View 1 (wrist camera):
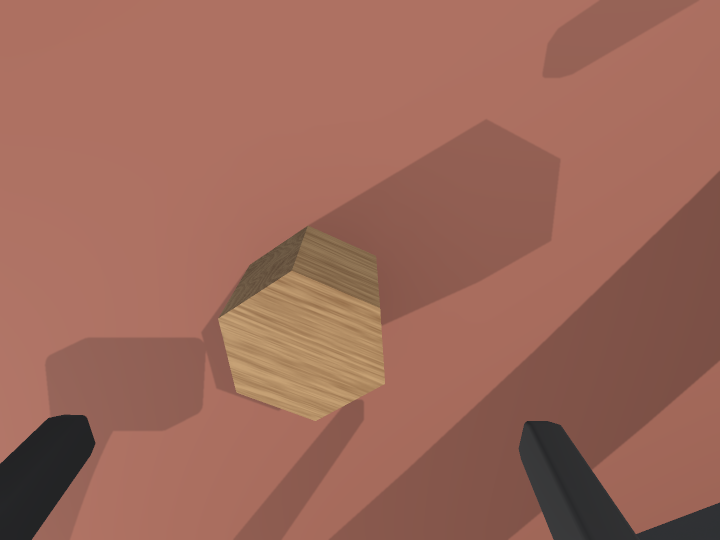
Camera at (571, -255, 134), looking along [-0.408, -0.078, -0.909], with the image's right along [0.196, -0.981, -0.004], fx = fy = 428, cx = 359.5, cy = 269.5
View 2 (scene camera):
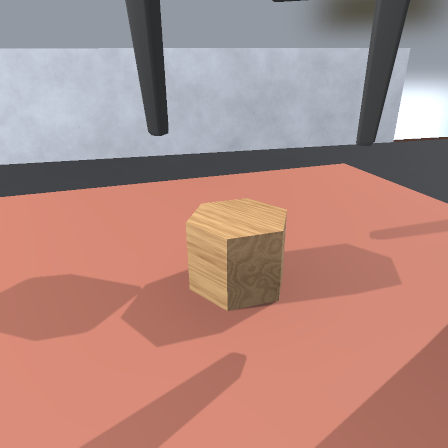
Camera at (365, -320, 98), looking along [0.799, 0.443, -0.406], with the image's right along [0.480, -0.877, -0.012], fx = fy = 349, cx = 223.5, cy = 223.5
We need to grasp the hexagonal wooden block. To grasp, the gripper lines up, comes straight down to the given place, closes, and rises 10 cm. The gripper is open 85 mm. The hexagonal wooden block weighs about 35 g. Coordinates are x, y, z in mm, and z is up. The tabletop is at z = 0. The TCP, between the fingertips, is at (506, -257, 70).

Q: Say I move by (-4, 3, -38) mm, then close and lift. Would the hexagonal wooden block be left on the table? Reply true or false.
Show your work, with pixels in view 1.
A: Open fingertips: (160, 337) and (461, 341)
Their height above the table: 32 mm
Way in: clear.
The fingers overlap it by 3 mm from their tips.
Width at the pads: 43 mm
Once gripped, the pads press on it about 5° from head-on.
Weight: about 35 g
Center of mass: (311, 319), 2 mm horizontally from the middle of where it's gripped
The pads can hold that.
Answer: false

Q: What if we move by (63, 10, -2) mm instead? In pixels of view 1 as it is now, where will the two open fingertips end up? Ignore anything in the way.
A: (3, 79) and (608, 88)

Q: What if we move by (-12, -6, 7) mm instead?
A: (108, 507) and (543, 513)

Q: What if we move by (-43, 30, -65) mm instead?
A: (114, 372) and (343, 375)

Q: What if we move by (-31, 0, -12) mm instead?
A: (125, 485) and (462, 490)
